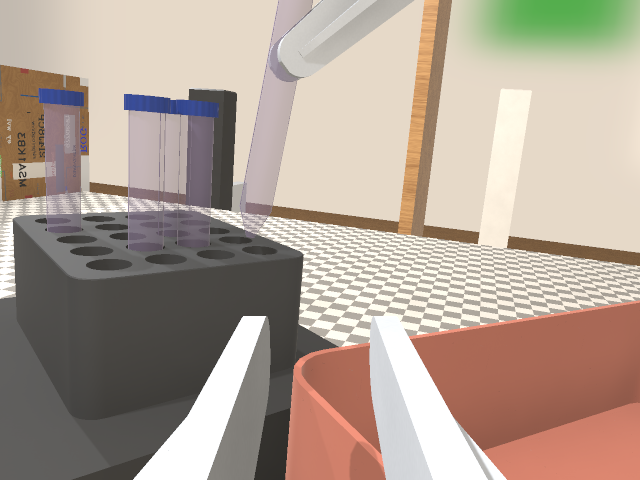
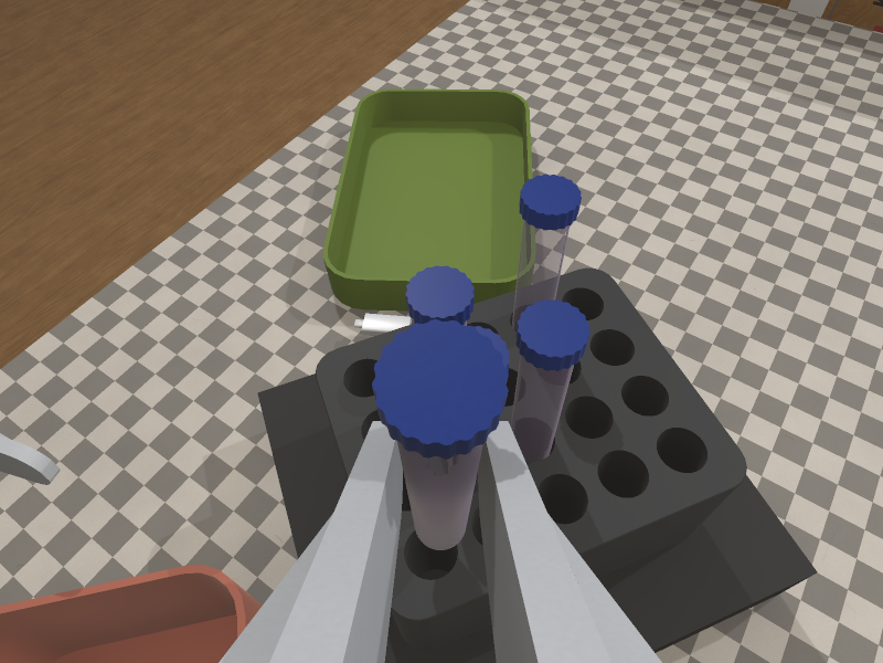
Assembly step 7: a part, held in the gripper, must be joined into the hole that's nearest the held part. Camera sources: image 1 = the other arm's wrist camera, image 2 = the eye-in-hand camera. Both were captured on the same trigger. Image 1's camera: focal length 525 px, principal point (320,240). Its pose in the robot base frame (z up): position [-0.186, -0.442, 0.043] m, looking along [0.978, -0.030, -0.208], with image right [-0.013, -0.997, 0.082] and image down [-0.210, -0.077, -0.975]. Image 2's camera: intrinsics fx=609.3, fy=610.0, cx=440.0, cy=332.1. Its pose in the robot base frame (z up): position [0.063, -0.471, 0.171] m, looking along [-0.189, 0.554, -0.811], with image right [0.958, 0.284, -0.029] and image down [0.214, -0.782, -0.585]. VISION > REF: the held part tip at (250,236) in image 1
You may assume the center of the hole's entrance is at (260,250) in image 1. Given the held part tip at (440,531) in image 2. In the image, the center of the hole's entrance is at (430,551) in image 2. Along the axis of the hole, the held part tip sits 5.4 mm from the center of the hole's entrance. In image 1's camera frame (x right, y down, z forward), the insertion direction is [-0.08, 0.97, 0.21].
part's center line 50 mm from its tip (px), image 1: (271,124)
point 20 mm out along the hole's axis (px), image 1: (262,205)
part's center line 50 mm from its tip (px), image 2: (440,490)
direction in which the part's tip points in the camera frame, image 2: [0.00, 0.47, 0.89]
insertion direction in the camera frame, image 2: [0.03, 0.58, 0.81]
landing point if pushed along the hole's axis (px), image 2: (441,537)
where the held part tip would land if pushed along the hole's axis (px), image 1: (249,248)
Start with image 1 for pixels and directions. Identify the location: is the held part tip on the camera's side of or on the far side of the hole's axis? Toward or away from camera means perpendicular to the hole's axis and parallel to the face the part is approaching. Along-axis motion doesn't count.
far side
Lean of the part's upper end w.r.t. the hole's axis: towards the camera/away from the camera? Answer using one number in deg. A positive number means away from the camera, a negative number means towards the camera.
3
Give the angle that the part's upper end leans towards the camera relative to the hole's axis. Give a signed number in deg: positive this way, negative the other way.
-3
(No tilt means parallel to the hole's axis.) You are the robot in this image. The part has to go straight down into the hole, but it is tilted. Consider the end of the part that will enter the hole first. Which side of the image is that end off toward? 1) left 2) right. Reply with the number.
1
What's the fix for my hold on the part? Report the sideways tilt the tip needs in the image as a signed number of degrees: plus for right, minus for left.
8°
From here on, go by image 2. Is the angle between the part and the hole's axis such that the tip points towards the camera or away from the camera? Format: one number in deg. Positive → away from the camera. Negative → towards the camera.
8
